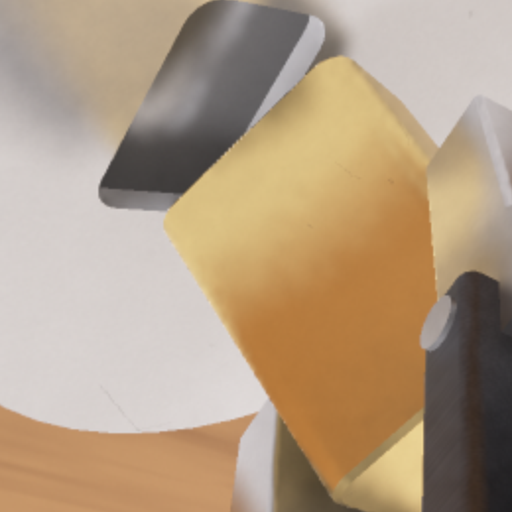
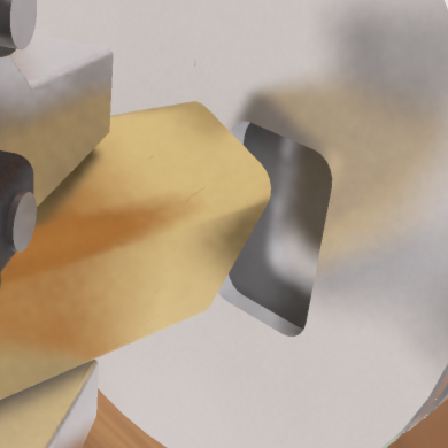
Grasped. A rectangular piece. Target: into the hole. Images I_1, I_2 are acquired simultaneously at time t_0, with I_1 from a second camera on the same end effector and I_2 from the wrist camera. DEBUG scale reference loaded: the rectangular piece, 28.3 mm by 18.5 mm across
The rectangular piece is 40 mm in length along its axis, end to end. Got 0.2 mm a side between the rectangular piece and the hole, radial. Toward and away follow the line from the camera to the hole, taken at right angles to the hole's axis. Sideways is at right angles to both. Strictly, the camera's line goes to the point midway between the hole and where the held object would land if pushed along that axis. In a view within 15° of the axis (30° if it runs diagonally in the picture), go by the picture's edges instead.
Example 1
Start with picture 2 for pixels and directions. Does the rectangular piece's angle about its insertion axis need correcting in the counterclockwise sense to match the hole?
Yes.
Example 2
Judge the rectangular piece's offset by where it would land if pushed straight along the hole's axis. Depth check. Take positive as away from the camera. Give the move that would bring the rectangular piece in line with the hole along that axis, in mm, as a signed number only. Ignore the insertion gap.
-6
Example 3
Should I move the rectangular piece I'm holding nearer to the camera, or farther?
I should move it nearer.
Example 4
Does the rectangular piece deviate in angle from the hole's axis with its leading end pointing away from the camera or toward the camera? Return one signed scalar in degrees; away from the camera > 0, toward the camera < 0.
0
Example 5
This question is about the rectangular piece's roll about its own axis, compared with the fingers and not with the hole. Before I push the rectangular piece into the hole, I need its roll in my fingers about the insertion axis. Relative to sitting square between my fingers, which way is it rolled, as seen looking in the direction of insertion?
Clockwise
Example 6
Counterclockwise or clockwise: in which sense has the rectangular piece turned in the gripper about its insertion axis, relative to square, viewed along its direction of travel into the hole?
Clockwise
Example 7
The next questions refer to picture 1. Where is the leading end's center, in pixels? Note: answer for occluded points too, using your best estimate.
[284, 164]
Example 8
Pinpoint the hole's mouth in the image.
[211, 114]
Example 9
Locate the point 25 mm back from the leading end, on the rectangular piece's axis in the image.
[396, 321]
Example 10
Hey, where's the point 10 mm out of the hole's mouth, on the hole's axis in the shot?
[252, 173]
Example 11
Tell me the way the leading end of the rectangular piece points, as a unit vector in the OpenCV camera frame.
[-0.49, -0.72, 0.49]
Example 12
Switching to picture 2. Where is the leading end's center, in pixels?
[199, 211]
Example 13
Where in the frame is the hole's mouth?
[267, 231]
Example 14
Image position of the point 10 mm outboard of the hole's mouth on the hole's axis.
[217, 249]
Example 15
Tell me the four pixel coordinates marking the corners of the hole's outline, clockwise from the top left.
[230, 113], [337, 159], [301, 345], [209, 291]
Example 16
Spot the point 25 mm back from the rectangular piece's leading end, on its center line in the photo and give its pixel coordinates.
[47, 257]
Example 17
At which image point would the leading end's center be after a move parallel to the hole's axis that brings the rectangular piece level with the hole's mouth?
[228, 202]
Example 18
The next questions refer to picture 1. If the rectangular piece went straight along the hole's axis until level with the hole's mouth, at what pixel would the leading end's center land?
[260, 130]
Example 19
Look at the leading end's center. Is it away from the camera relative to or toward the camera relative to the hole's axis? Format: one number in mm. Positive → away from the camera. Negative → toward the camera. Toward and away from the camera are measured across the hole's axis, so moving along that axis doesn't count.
7
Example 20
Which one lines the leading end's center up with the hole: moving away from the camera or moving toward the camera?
toward
